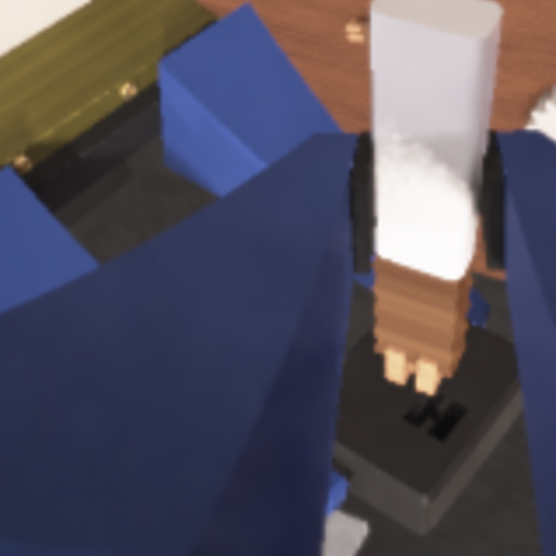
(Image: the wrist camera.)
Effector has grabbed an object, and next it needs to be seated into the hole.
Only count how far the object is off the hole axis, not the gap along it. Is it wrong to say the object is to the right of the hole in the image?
Yes
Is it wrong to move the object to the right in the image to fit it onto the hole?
No
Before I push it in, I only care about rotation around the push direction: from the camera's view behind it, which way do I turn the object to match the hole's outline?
Clockwise
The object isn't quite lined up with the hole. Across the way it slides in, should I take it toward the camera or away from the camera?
away
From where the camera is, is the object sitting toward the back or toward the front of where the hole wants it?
front
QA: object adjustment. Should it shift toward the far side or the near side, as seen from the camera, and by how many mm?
Far side, 4.7 mm
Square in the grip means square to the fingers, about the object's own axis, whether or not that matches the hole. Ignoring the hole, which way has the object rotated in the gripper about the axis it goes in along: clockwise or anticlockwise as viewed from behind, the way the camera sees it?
clockwise
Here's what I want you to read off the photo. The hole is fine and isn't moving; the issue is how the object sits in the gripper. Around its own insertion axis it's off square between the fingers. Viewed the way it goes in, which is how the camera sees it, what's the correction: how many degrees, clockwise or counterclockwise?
22 degrees counterclockwise
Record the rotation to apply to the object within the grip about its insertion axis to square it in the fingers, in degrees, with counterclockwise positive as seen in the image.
+22°
